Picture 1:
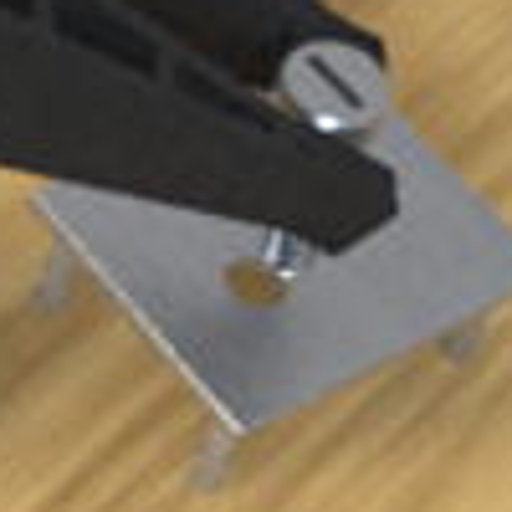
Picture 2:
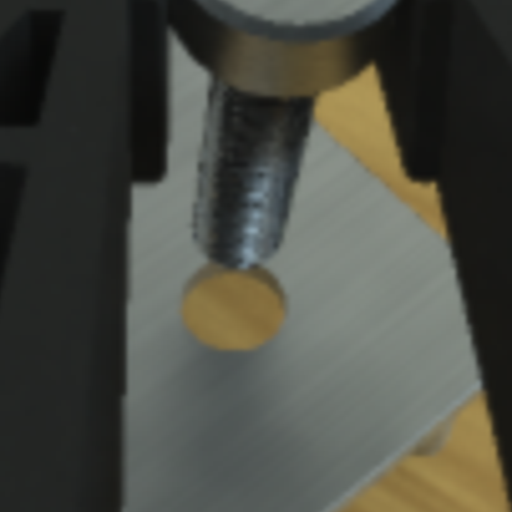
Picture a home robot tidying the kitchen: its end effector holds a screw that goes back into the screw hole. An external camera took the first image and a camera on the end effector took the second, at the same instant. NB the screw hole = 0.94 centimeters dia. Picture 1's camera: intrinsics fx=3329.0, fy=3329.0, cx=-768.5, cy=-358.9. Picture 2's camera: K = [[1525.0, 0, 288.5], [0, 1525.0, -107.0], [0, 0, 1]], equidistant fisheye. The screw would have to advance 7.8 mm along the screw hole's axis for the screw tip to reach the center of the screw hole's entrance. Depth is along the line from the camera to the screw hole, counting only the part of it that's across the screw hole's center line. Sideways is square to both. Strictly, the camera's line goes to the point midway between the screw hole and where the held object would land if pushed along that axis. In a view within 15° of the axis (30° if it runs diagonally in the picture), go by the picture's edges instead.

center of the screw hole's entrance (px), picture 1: [256, 280]
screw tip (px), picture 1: [289, 254]
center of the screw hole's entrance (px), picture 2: [233, 303]
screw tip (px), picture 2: [237, 230]
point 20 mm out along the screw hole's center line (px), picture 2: [241, 179]
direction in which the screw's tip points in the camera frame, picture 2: [-0.11, 0.62, 0.78]
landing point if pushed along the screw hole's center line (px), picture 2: [234, 275]
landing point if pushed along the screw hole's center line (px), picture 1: [276, 285]
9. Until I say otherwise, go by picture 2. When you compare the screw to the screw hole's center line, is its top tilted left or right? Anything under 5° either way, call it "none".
none
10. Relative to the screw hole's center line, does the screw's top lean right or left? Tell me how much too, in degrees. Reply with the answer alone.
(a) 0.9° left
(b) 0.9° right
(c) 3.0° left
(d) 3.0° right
d
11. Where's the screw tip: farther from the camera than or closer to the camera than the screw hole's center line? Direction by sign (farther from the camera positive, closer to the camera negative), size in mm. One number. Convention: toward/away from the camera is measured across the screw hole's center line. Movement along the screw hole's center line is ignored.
+2.9
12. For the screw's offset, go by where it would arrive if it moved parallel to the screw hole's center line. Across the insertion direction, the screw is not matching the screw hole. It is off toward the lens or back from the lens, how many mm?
Back from the lens, 2.9 mm.
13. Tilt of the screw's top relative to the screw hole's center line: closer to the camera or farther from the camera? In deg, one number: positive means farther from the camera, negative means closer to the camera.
-5.5
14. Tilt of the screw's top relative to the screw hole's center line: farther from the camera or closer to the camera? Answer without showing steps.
closer
